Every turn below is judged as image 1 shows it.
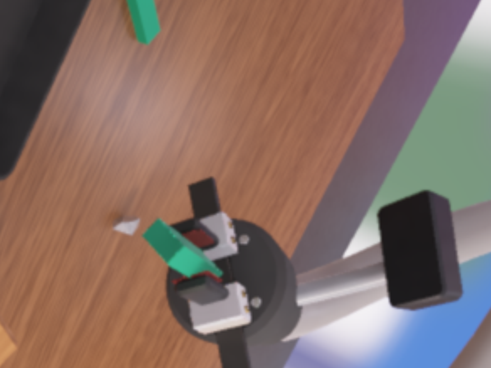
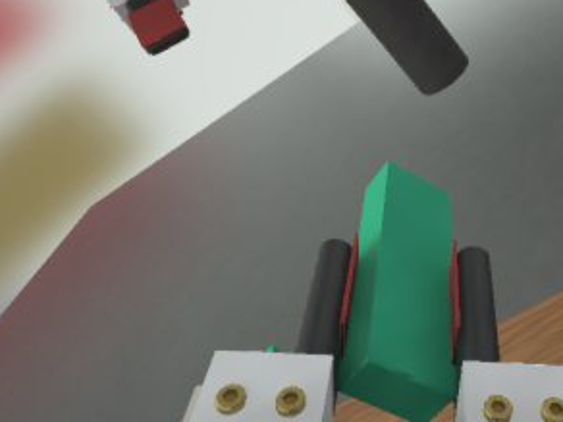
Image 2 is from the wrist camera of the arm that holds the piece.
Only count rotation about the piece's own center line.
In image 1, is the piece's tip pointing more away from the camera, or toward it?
toward
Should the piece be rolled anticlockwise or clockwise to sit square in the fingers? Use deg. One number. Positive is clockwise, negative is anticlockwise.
31
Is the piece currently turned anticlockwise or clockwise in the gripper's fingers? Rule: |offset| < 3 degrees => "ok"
anticlockwise
